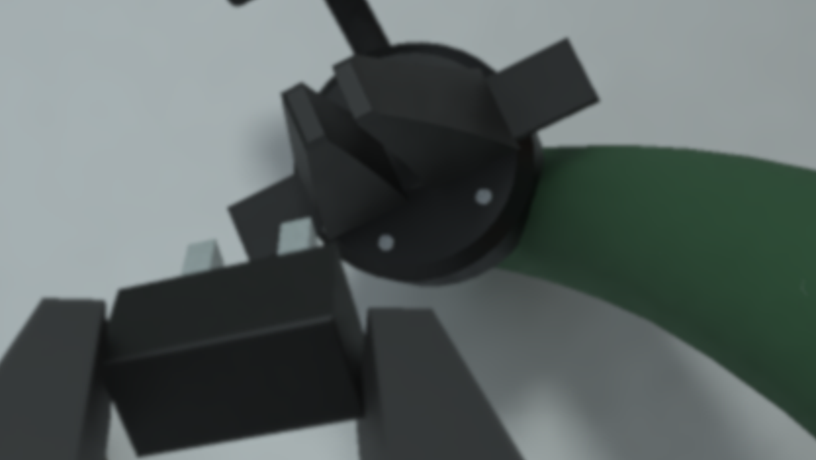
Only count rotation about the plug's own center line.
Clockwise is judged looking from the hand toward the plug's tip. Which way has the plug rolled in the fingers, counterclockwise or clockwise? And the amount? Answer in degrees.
19° counterclockwise

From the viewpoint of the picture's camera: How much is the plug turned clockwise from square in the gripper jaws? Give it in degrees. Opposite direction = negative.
-19

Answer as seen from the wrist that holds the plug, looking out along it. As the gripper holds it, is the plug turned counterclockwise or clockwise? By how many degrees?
19° counterclockwise

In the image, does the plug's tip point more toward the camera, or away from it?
away
